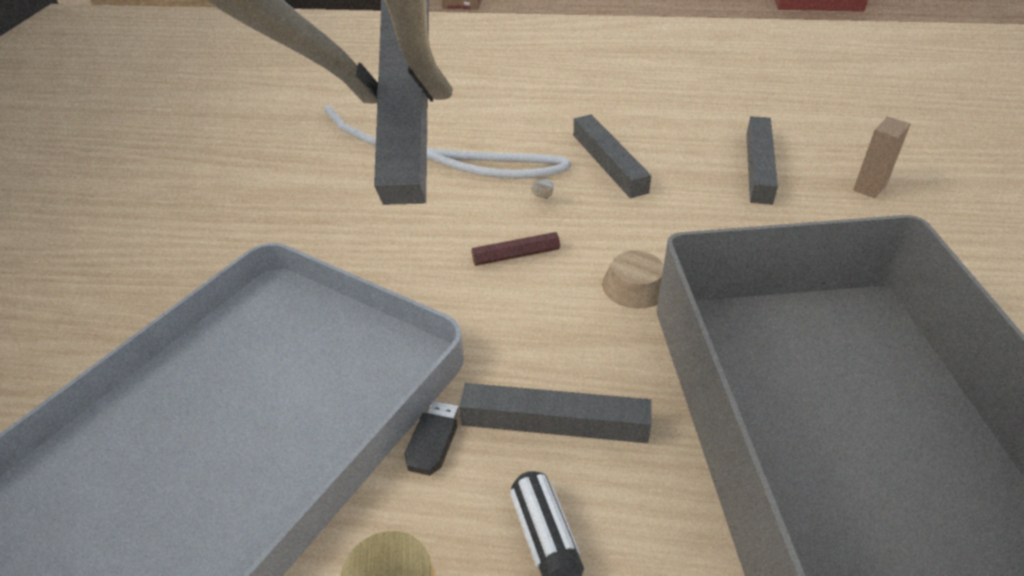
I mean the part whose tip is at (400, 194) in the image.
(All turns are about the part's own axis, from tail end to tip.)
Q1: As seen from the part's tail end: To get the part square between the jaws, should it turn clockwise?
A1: yes
